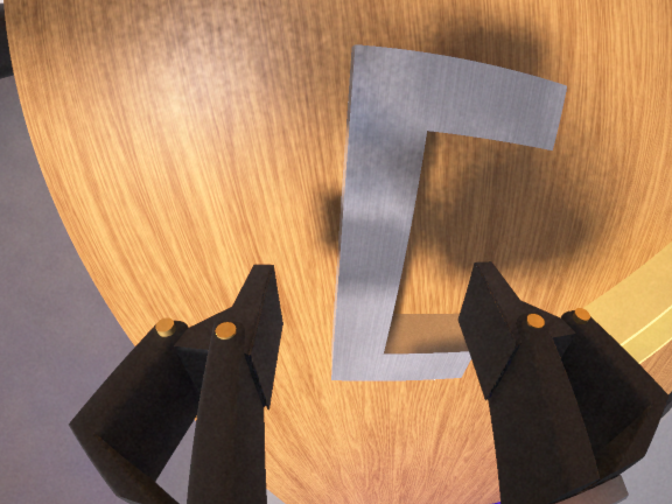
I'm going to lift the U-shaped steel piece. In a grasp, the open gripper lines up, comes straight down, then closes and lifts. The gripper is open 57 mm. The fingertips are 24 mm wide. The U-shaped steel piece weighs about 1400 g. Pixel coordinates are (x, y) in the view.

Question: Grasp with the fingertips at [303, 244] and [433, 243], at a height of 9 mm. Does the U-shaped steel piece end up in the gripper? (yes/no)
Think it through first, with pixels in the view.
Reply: Way in: clear.
The fingers overlap it by 19 mm from their tips.
Width at the pads: 25 mm
Once gripped, the pads press on it head-on.
Weight: about 1400 g
Center of mass: [402, 247], 14 mm horizontally from the middle of where it's gripped
The pads can hold that.
Answer: yes
